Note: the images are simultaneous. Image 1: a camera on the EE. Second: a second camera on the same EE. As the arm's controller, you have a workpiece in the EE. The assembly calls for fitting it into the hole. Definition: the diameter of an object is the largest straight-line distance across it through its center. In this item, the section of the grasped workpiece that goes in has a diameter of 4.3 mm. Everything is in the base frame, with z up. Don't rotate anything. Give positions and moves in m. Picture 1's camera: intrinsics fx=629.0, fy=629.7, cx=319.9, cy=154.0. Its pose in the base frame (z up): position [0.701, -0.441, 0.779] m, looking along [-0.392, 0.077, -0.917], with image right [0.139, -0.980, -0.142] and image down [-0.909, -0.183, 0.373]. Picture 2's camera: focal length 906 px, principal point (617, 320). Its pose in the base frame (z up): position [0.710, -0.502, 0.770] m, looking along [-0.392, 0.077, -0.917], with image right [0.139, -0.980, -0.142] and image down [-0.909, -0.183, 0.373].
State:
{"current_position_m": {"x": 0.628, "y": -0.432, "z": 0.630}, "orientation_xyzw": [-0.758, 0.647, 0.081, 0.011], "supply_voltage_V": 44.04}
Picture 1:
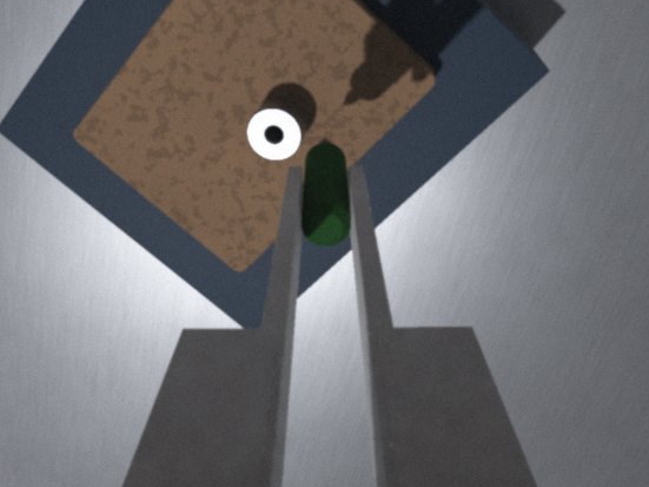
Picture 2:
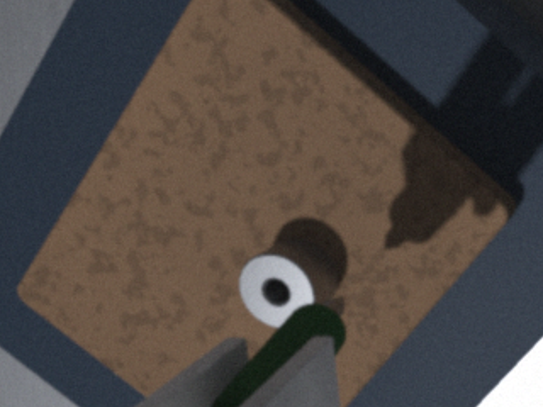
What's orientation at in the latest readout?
[-0.758, 0.647, 0.081, 0.011]
